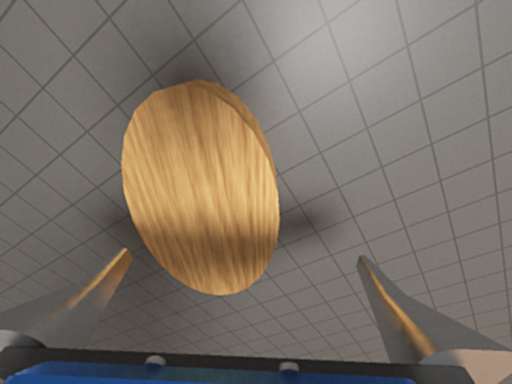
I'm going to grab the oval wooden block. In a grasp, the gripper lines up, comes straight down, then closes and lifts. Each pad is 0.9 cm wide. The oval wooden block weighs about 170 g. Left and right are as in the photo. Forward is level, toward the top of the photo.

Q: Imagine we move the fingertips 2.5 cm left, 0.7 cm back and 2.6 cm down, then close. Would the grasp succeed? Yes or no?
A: No

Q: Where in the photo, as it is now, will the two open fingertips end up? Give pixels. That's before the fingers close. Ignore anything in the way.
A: (115, 228) and (295, 232)
